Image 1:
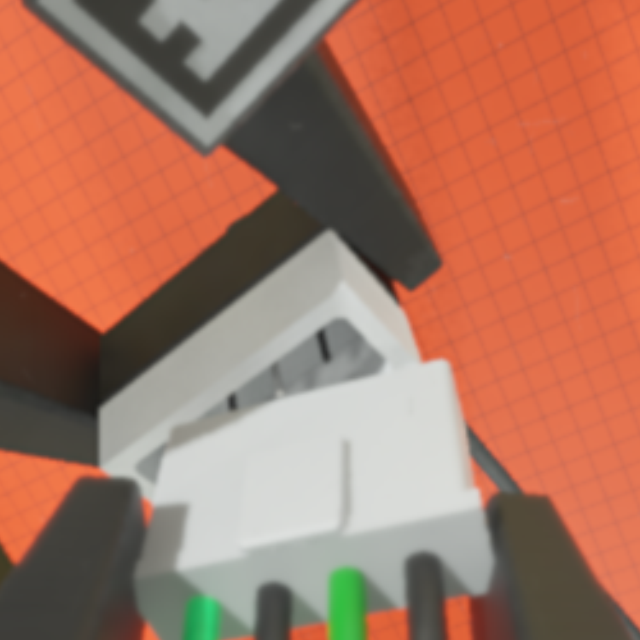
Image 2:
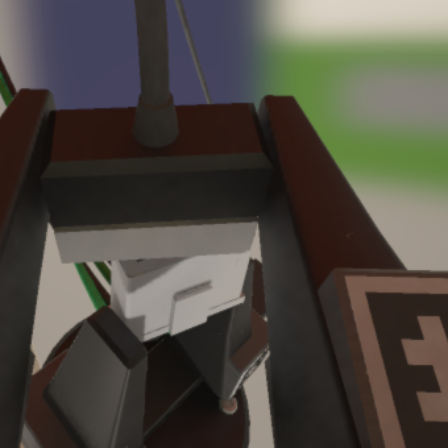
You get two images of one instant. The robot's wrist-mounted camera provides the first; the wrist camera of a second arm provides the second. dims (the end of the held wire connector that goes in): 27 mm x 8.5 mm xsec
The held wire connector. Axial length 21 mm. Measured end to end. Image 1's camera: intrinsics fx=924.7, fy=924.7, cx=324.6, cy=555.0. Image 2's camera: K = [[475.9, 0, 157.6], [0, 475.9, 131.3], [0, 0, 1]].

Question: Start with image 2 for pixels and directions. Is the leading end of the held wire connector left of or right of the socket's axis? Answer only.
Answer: right

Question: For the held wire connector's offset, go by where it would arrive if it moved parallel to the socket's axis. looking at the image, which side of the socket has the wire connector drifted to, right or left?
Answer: right

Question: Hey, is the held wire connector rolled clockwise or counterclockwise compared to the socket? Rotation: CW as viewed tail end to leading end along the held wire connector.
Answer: clockwise

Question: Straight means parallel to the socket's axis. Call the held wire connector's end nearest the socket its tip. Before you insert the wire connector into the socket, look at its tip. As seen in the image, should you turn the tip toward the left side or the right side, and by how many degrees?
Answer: The left side, 2 degrees

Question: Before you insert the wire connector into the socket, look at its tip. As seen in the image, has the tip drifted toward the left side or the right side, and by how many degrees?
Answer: The right side, 2 degrees

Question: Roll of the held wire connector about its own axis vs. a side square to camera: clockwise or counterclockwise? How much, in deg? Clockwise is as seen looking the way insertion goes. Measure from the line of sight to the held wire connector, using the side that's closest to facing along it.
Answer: clockwise, 34°

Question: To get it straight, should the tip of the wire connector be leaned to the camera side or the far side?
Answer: Lean it 12° to the camera side.

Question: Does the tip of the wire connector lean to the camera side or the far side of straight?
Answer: It leans to the far side, by 12°.

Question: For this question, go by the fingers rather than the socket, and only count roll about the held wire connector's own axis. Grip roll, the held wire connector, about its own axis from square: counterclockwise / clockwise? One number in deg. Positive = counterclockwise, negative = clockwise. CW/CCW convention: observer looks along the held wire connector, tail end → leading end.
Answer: 19

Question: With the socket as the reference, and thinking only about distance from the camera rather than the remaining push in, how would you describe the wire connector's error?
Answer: Further from the camera than the target

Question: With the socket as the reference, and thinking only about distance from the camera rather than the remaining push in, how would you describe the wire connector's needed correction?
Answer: Closer to the camera
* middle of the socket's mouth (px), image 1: (259, 419)
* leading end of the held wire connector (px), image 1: (316, 428)
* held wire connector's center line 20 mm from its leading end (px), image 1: (310, 579)
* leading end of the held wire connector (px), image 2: (185, 238)
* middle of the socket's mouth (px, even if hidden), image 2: (154, 224)
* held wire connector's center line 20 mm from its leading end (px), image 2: (176, 305)
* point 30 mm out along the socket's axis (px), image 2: (153, 300)
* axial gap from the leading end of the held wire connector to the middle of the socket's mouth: 6 mm
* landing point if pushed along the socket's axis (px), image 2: (187, 221)
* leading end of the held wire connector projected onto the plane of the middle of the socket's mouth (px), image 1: (307, 388)
